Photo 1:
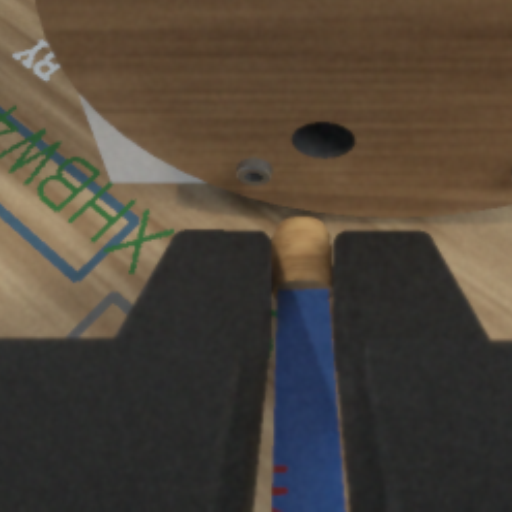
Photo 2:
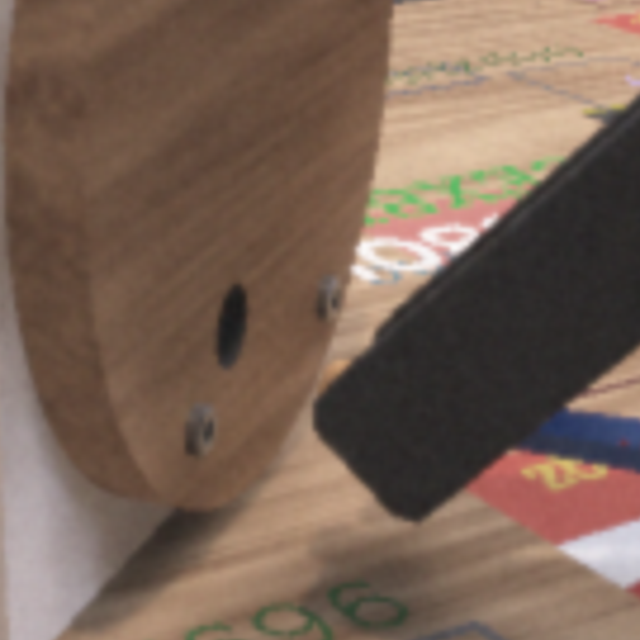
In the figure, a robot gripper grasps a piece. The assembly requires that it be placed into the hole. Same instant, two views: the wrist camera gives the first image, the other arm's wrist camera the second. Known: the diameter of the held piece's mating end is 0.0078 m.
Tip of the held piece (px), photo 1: (301, 228)
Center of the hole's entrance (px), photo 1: (323, 140)
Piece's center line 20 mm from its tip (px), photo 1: (305, 382)
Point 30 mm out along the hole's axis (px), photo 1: (317, 358)
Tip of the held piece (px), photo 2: (324, 396)
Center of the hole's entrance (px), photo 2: (232, 326)
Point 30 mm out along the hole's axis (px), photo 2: (525, 371)
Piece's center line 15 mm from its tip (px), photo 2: (474, 419)
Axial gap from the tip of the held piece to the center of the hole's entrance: 10.9 mm
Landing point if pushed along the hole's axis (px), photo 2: (221, 379)
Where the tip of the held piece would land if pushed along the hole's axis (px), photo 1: (304, 159)
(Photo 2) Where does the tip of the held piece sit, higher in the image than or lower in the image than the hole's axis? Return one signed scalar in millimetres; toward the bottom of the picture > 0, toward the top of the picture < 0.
5.4
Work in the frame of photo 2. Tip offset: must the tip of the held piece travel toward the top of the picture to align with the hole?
Yes
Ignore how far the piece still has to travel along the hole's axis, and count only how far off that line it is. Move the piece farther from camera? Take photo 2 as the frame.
Yes
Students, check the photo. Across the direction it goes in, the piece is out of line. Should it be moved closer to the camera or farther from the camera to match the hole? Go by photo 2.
Farther
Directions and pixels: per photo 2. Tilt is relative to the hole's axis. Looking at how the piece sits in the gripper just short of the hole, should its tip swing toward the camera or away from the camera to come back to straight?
Its tip should swing 4° away from the camera.
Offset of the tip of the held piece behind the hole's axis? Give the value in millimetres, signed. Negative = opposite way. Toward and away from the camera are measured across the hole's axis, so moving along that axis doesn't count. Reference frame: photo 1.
4.7
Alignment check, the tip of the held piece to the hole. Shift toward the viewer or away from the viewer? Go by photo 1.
Toward
